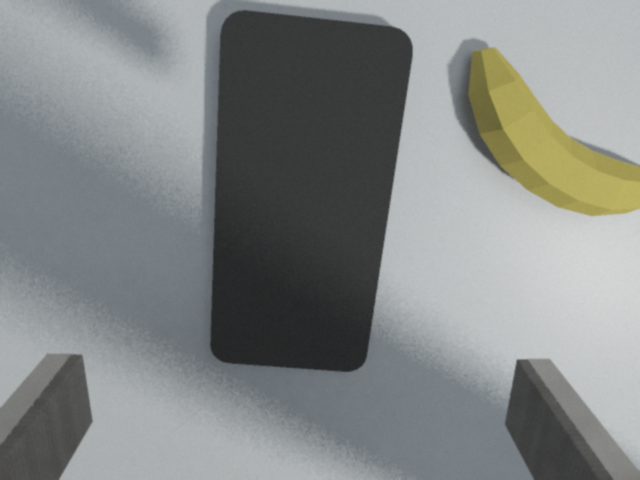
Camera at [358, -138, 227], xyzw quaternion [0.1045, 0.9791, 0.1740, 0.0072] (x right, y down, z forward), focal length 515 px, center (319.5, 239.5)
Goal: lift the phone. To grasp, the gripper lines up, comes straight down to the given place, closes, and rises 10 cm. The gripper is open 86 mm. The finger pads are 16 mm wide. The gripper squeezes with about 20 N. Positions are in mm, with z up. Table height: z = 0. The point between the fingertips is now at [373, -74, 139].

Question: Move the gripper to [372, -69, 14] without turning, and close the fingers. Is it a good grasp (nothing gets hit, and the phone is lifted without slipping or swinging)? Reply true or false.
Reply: false
